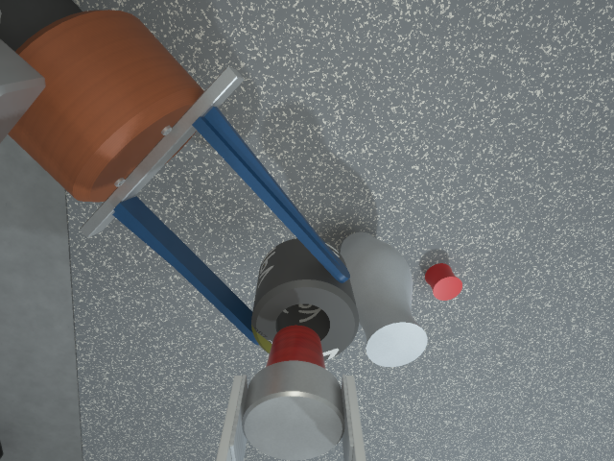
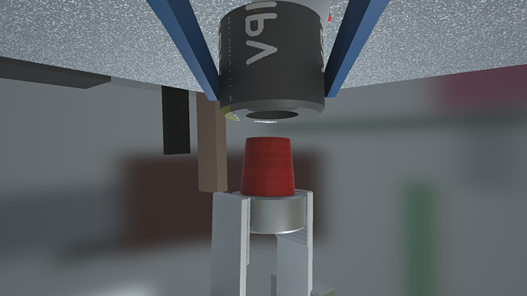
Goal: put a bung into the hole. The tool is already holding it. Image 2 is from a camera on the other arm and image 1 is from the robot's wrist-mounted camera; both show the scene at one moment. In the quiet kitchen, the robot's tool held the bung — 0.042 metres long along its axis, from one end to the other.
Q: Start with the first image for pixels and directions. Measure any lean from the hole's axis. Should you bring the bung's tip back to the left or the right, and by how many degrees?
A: The left, 2°
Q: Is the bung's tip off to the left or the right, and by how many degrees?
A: The right, 2°
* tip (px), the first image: x=296, y=344
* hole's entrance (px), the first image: x=302, y=325
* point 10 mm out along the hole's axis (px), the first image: x=303, y=340
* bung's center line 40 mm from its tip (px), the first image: x=293, y=425
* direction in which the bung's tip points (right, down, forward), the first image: [0.01, -0.44, 0.90]
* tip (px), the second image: x=268, y=139
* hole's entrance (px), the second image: x=272, y=115
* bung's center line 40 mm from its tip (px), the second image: x=267, y=221
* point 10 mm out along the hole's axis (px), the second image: x=272, y=135
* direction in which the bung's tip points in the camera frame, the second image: [0.01, -1.00, 0.07]
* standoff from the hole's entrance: 12 mm
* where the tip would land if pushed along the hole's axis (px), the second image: x=267, y=114
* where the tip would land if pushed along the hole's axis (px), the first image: x=296, y=326
